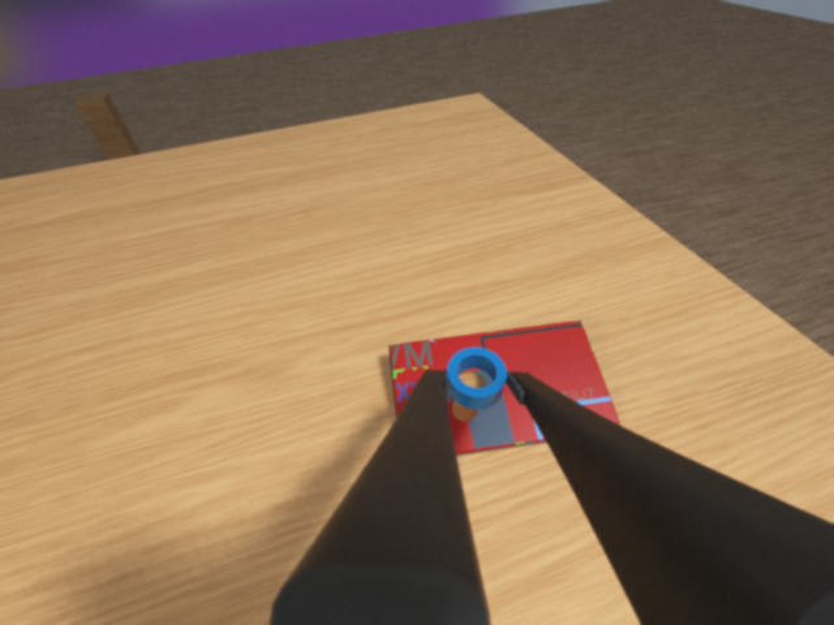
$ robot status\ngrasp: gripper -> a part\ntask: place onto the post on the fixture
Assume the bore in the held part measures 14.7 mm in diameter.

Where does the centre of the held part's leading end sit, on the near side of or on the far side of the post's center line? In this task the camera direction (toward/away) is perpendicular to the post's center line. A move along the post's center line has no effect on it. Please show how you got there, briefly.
Leading end at (474, 384), post at (471, 385)
Gap along the axis ≈ 4.1 mm
Pushed straight on, it lands at (473, 387)
Its miss has a component of 2.0 px to the near side
Scale that way ≈ 2.34 px/mm
Offset = 2.0 / 2.34 = 0.9 mm
=> near side
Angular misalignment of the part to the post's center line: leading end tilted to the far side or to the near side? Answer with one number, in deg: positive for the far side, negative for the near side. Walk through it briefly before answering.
If it were straight, the part would be seen about 21° from end-on
It's seen about 31° from end-on
Its tail end leans 31 - 21 = 10° to the far side, so its leading end points to the near side
=> -10
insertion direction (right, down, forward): [0.02, 0.50, 0.86]
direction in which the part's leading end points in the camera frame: [0.03, 0.65, 0.76]
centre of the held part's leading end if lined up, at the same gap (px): (472, 381)
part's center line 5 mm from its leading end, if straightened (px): (476, 379)
